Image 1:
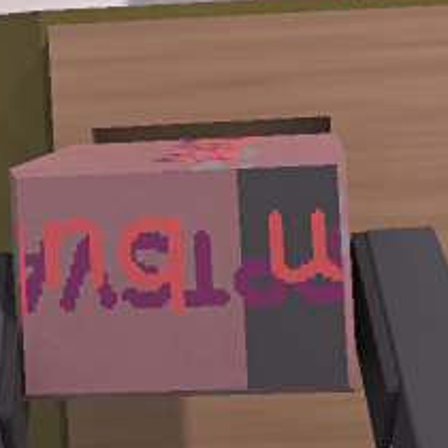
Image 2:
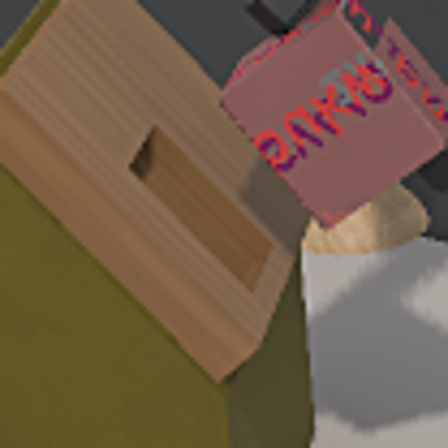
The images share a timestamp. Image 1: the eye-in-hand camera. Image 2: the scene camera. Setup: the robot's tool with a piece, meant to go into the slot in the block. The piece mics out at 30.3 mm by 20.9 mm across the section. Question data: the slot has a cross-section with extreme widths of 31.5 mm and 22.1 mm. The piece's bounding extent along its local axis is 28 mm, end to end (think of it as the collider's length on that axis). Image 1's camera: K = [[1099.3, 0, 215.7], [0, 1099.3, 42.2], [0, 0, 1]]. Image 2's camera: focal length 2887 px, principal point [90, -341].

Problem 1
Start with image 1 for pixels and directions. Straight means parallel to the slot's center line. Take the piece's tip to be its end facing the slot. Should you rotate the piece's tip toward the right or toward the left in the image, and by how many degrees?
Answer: Toward the left, 6°

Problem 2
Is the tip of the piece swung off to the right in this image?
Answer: Yes.

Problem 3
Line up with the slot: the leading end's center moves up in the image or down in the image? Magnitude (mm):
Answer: 0.1 mm up

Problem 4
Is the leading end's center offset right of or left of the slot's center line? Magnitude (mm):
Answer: 1.0 mm left

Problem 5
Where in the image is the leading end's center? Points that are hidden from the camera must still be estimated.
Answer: [208, 230]

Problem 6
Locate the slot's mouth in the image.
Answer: [215, 205]

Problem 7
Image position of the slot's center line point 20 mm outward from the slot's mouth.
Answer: [218, 230]

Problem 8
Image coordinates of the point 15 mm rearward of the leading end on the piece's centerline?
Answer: [195, 253]

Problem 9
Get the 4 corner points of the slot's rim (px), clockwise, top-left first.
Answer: [91, 128], [330, 115], [338, 283], [100, 296]

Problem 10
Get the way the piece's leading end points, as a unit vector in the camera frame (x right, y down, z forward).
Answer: [0.08, 0.01, 1.00]

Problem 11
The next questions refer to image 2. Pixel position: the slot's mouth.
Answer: [202, 207]

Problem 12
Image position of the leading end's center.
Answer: [280, 145]

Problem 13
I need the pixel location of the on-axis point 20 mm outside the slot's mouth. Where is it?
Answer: [278, 139]

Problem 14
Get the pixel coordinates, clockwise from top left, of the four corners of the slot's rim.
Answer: [154, 123], [273, 245], [252, 294], [128, 168]

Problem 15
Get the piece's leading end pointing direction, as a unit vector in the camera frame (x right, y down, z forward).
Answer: [-0.74, 0.60, 0.32]

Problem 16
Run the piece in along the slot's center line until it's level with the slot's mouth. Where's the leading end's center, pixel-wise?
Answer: [206, 211]

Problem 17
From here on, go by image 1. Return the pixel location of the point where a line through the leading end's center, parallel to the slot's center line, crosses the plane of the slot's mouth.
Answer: [207, 206]
